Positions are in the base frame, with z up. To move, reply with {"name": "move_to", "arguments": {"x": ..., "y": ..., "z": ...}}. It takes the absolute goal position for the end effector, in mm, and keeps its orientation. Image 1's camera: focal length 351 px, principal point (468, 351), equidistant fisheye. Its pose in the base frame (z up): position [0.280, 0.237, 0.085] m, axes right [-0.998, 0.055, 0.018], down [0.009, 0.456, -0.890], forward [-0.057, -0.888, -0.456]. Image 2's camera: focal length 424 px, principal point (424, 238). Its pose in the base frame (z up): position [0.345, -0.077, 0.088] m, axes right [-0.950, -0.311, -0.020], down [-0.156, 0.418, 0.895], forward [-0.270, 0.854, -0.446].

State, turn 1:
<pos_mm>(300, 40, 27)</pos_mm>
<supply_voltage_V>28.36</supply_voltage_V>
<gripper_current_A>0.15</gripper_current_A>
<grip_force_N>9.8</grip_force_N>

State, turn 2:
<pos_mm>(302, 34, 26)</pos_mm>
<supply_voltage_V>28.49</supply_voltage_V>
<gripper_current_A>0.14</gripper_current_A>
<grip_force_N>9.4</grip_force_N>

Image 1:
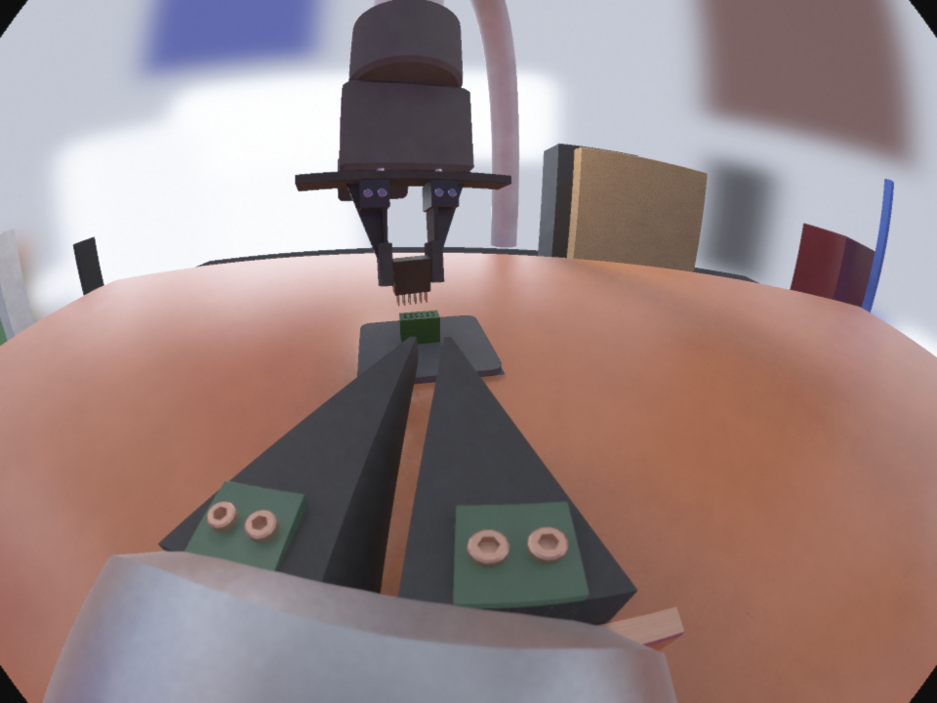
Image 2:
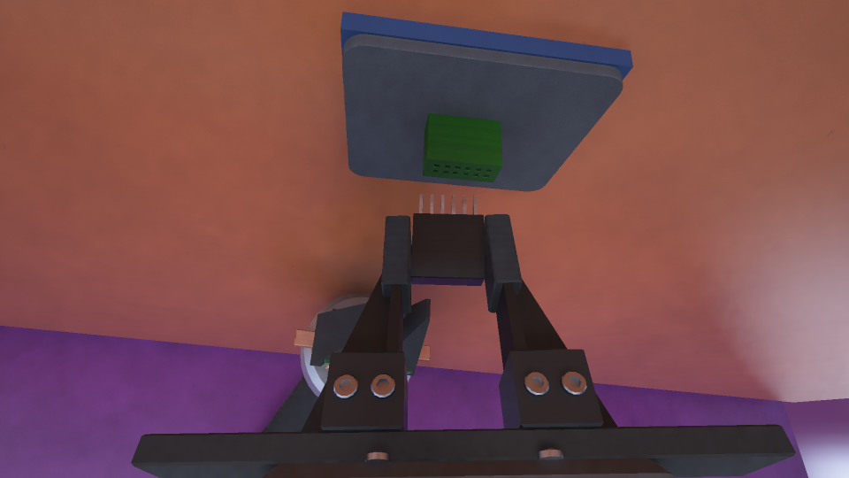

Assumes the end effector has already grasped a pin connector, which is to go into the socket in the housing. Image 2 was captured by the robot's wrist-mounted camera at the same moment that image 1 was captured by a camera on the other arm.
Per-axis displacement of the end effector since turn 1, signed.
(2, -6, -1)
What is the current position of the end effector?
(302, 34, 26)
